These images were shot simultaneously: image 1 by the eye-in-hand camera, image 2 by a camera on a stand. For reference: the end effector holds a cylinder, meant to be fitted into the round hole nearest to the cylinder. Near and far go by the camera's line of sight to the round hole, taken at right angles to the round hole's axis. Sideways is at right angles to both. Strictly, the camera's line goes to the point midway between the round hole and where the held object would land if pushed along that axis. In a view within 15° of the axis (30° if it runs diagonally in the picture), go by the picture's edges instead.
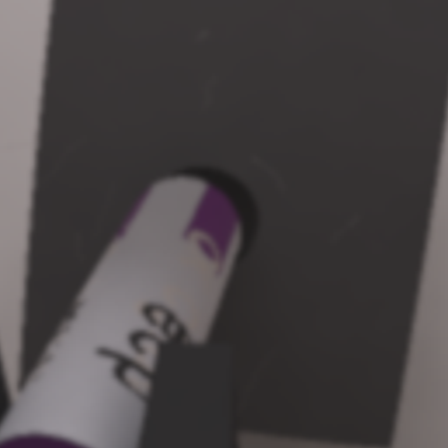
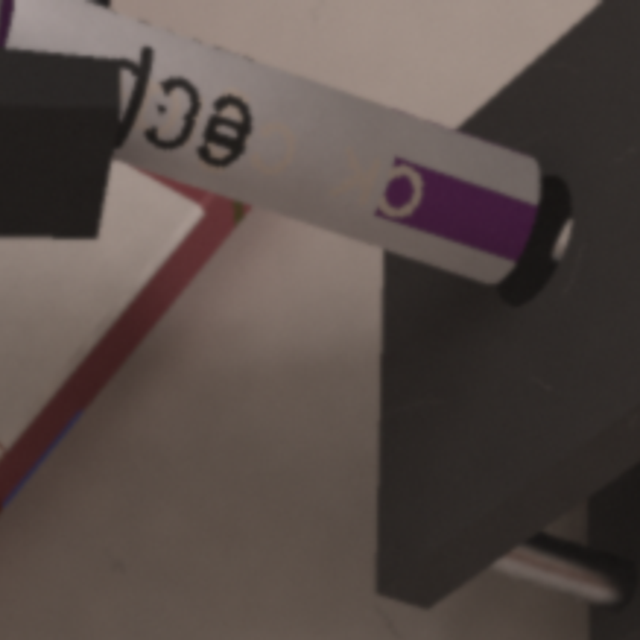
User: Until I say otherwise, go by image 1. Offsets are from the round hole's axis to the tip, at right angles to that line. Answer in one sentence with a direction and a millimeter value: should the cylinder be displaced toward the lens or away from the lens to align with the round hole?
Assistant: It should be displaced 0.9 mm toward the lens.
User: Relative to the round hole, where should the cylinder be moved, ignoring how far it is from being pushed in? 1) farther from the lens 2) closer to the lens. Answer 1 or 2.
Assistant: 2
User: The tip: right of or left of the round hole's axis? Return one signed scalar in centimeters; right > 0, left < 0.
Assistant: -0.14
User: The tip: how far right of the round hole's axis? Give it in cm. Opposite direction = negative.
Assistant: -0.14
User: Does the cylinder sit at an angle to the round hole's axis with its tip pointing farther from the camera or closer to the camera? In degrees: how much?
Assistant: closer, 7°
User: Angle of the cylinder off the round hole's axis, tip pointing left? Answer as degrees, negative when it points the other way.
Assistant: -1
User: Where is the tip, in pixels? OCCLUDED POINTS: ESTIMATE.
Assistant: [185, 228]
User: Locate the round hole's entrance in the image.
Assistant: [203, 219]
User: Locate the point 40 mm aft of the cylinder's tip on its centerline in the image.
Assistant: [86, 437]
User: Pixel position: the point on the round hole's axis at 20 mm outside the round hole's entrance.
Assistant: [177, 284]
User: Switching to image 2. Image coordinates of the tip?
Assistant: [508, 220]
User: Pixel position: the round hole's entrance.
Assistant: [532, 240]
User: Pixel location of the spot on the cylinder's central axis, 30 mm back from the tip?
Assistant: [193, 113]
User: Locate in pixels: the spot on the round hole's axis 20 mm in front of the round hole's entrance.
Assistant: [338, 166]
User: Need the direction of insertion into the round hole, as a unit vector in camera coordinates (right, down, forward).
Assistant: [0.82, 0.23, 0.52]
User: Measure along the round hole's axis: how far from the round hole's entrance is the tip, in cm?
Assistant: 0.22 cm
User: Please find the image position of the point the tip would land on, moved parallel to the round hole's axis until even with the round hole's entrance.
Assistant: [529, 228]
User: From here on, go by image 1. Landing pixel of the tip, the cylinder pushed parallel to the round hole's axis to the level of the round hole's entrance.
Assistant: [188, 222]
